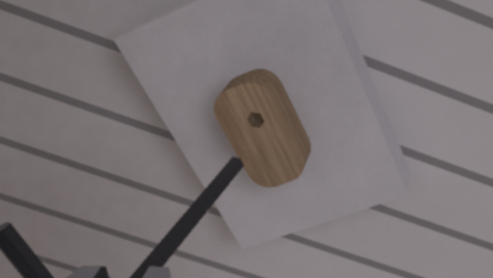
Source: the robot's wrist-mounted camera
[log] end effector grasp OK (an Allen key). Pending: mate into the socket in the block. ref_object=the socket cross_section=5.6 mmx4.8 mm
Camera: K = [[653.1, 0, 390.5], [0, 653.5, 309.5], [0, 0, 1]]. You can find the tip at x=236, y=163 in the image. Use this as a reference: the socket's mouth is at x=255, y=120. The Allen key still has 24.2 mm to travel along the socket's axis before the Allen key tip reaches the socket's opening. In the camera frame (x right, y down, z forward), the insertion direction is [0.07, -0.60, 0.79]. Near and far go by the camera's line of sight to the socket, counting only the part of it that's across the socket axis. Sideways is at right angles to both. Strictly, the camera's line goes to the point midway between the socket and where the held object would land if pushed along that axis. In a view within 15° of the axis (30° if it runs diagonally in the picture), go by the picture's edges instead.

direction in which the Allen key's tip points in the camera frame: [0.20, -0.63, 0.75]
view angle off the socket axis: 25.9 degrees
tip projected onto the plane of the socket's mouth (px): x=256, y=131
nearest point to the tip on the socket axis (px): x=236, y=151
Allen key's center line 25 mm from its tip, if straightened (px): x=212, y=203
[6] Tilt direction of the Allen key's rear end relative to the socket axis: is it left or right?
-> left
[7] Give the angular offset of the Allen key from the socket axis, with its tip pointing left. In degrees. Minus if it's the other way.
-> -4.7
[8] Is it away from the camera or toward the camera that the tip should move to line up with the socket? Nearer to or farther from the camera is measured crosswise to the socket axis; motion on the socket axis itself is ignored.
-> toward
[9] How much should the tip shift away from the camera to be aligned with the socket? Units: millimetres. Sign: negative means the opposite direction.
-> -3.1
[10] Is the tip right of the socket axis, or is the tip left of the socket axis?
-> right
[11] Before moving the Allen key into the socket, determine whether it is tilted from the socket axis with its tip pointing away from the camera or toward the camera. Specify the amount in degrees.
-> 6.7 degrees toward
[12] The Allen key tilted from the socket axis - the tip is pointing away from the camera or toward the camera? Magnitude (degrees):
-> 6.7 degrees toward
